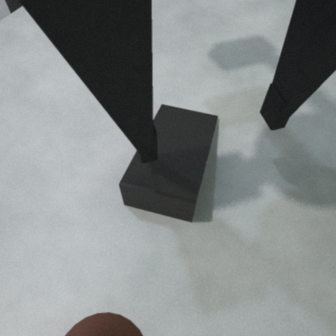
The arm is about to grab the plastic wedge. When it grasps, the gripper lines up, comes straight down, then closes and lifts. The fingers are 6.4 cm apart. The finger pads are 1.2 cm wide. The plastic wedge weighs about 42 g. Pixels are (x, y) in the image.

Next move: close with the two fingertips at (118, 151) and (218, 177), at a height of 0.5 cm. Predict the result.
It's held firmly, and lifts cleanly.
